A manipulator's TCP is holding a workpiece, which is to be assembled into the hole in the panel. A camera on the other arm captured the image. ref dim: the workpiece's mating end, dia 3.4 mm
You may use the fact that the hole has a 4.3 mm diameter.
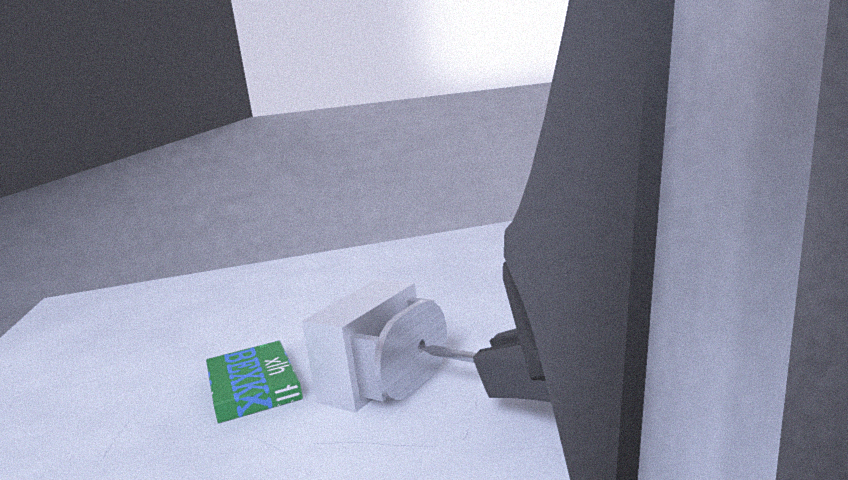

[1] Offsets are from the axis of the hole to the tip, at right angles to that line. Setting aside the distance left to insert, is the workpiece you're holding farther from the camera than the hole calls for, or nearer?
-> Nearer
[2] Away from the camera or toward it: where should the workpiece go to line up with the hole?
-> Away from it
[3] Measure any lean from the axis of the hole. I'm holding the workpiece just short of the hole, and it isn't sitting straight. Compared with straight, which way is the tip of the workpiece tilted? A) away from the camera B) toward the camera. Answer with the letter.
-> A
